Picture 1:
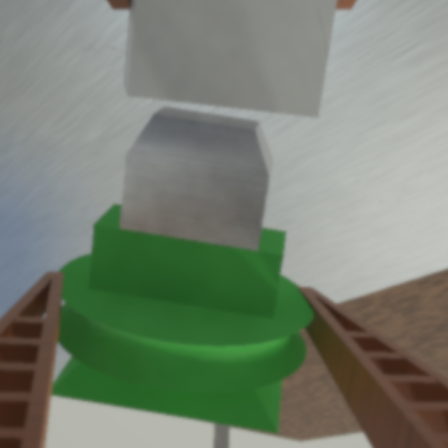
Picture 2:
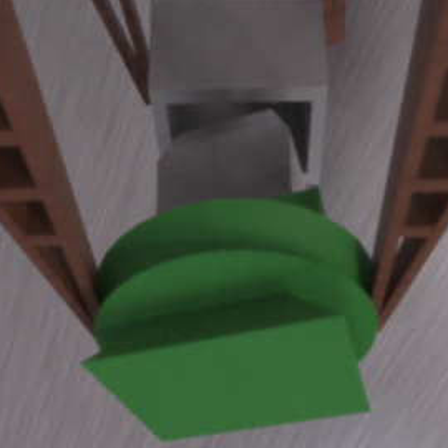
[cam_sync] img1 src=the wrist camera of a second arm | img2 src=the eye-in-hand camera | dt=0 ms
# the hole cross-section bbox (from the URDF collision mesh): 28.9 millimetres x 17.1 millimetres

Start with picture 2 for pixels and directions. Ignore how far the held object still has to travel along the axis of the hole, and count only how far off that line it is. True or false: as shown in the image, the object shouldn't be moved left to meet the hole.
True
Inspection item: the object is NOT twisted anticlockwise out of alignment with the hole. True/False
False
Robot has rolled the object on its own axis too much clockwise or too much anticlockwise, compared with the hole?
anticlockwise
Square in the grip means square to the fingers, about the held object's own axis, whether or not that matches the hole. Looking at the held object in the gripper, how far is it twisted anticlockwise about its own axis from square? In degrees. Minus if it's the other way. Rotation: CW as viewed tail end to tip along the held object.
16
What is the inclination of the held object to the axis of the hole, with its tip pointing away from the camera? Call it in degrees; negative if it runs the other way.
-2
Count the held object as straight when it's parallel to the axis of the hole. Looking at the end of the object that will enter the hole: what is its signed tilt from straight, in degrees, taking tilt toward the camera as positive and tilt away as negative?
2°
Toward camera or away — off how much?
2.4 mm toward the camera.
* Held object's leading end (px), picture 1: [208, 117]
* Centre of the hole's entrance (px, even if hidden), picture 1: [216, 99]
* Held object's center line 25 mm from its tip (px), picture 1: [192, 240]
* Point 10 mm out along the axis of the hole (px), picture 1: [210, 151]
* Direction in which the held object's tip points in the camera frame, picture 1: [0.14, -0.93, -0.33]
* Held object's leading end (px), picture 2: [232, 143]
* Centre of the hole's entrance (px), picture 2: [240, 140]
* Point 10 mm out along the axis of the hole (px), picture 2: [241, 179]
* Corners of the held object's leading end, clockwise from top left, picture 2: [179, 133], [271, 108], [284, 152], [198, 174]
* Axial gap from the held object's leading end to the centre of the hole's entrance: 3.3 mm
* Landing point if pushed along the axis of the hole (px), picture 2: [232, 130]
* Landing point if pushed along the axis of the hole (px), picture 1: [210, 100]
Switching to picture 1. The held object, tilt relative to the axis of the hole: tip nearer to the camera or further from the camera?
Nearer
